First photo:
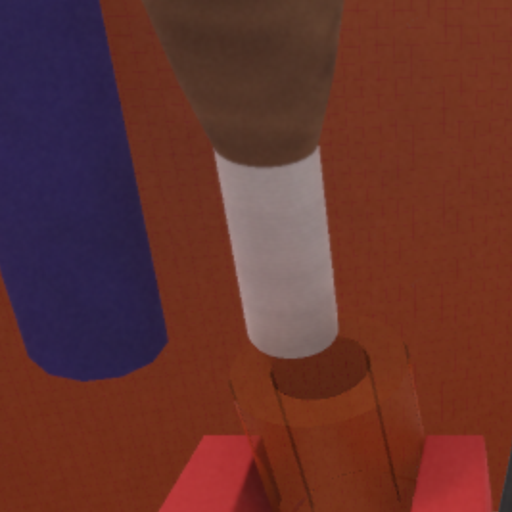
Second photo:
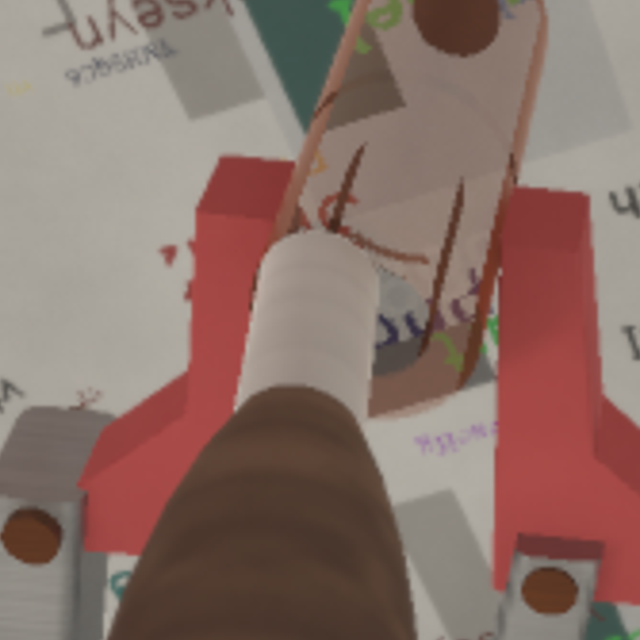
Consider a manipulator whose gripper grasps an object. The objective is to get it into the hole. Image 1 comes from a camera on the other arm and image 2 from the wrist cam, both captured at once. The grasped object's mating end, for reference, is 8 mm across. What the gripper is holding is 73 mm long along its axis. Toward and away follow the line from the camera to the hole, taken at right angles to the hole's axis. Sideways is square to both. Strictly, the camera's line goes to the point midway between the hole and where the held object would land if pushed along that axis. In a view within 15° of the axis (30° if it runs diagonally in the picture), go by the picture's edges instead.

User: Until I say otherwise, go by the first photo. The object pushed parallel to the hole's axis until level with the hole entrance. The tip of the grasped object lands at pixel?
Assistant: (296, 342)

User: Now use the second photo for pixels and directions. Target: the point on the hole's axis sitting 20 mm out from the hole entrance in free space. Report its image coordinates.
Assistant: (315, 496)

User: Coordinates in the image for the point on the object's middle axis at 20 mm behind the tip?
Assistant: (295, 452)

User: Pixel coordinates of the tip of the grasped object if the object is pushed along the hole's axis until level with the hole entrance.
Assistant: (323, 272)

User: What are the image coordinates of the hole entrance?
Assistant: (366, 322)

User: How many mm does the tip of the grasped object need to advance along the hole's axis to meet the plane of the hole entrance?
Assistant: 1.1 mm

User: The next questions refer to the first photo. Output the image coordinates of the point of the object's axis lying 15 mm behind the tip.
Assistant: (272, 184)

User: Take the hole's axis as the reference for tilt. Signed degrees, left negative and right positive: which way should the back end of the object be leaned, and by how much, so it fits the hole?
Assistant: -5.8°

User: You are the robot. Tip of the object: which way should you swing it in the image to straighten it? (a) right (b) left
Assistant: a

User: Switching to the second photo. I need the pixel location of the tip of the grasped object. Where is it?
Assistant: (320, 281)

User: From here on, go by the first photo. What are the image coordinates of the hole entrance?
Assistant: (320, 366)

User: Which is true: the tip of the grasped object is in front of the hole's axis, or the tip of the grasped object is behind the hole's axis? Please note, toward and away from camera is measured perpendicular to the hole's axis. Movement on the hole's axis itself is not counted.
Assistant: Behind

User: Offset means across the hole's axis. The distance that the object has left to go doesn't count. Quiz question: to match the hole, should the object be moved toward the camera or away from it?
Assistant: Toward it

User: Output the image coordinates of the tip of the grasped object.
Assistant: (294, 332)

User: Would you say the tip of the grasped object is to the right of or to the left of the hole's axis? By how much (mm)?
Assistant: 1.4 mm left

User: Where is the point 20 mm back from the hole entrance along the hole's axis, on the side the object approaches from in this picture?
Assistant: (266, 164)

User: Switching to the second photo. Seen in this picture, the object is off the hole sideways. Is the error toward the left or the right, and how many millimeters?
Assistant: Toward the left, 3.7 mm

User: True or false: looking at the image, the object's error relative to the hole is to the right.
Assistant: False
